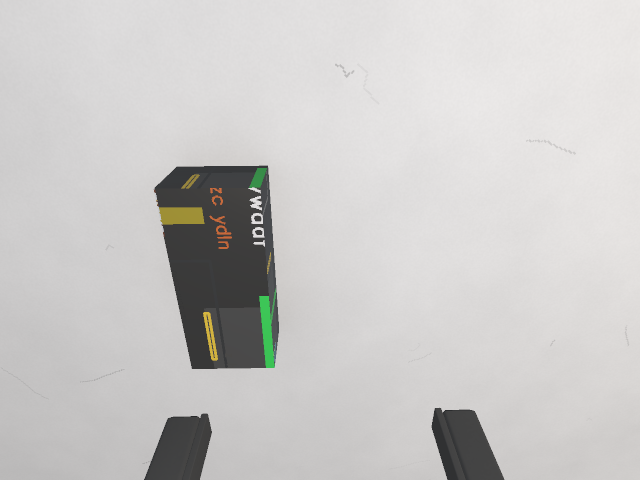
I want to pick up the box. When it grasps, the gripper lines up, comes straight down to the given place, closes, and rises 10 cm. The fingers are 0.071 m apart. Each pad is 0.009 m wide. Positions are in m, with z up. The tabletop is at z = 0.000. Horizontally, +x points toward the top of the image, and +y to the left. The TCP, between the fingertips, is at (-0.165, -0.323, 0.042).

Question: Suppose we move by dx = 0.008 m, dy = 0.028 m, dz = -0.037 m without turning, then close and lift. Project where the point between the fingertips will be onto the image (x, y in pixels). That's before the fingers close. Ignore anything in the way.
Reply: (247, 325)

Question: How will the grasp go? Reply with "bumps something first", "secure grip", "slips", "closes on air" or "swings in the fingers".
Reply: secure grip

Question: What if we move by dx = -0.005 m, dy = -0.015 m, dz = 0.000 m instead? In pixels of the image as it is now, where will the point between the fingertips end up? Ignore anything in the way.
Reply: (366, 430)

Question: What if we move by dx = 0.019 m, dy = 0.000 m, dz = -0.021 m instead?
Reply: (320, 329)
